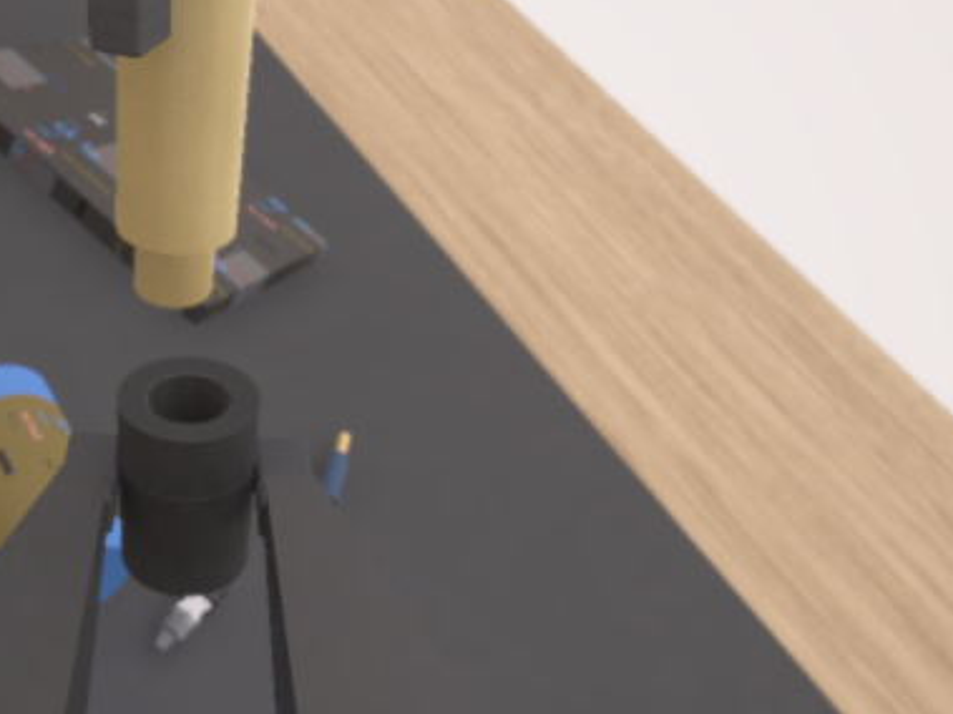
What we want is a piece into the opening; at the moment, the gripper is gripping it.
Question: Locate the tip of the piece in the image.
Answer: [173, 288]
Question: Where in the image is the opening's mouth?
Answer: [188, 397]
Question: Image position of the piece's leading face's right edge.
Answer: [209, 290]
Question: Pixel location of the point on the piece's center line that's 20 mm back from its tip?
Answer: [178, 165]
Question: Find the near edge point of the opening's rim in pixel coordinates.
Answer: [188, 422]
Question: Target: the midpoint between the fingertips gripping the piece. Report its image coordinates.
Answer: [176, 13]
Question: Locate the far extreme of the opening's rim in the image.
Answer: [188, 373]
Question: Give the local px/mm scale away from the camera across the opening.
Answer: 3.6
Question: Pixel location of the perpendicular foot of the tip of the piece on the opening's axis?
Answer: [191, 294]
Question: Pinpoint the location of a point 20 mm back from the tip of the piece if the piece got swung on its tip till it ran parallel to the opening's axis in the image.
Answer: [174, 165]
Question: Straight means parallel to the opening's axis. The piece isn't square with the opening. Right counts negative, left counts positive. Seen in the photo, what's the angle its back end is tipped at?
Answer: -2°
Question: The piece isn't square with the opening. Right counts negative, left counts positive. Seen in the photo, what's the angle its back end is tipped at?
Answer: -2°
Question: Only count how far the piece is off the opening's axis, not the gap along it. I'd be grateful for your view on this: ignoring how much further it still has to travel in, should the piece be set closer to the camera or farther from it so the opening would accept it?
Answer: closer
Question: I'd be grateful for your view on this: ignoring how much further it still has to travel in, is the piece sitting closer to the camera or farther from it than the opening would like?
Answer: farther
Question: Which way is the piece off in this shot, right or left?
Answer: It's off to the left.
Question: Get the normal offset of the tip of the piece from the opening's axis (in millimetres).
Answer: 3
